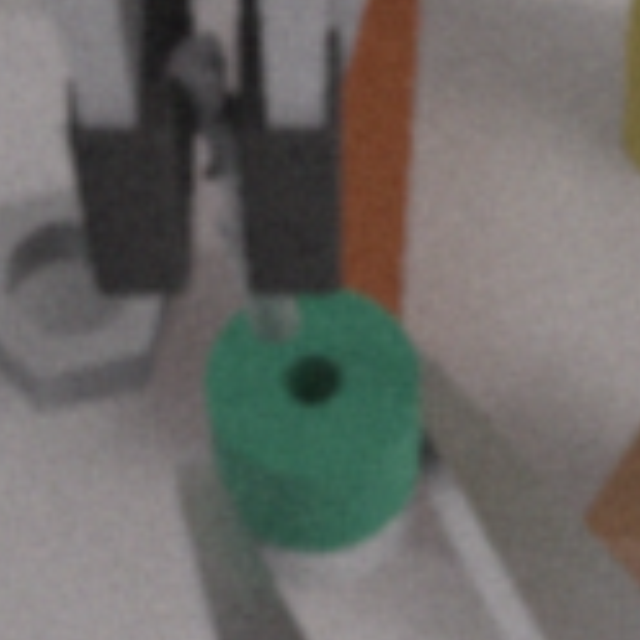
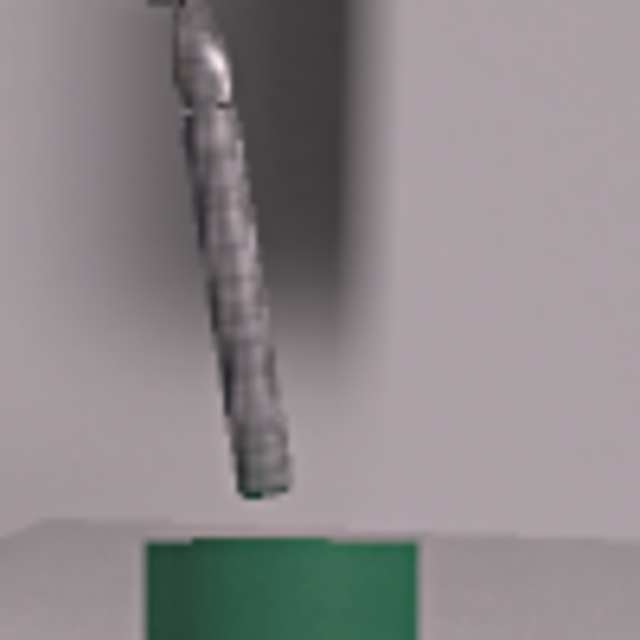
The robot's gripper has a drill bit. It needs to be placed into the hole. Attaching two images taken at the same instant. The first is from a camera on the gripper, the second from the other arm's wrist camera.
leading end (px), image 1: (276, 322)
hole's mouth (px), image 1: (312, 379)
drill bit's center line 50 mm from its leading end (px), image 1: (207, 102)
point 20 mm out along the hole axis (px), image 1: (308, 257)
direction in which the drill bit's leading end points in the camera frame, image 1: [0.05, 0.25, 0.97]
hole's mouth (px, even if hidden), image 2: (280, 541)
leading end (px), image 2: (266, 494)
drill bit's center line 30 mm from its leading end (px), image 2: (198, 49)
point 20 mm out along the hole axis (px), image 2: (280, 237)
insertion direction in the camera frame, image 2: [-0.01, 1.00, -0.06]
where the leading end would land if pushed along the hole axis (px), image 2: (266, 543)
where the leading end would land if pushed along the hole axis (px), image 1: (277, 341)
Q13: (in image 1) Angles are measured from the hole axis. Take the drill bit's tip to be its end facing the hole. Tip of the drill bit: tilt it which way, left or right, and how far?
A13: 4° to the left
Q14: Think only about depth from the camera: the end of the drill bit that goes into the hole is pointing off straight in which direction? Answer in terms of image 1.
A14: Away from the camera
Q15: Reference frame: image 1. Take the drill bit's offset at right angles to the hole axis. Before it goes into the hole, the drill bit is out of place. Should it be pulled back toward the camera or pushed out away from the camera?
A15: Pulled back
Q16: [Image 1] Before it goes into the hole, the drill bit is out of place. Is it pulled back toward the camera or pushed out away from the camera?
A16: Pushed out
